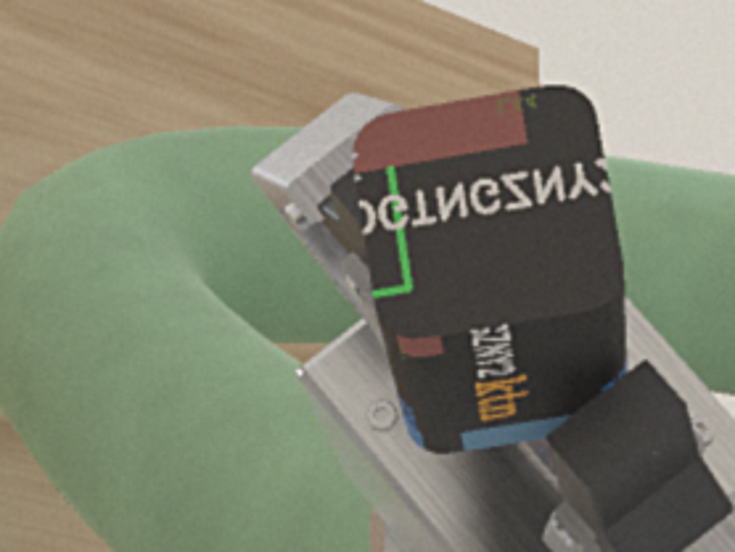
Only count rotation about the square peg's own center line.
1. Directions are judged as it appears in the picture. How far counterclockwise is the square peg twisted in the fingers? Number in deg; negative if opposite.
-29.8

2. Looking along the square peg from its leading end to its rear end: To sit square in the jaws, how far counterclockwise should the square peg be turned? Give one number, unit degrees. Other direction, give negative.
29.8
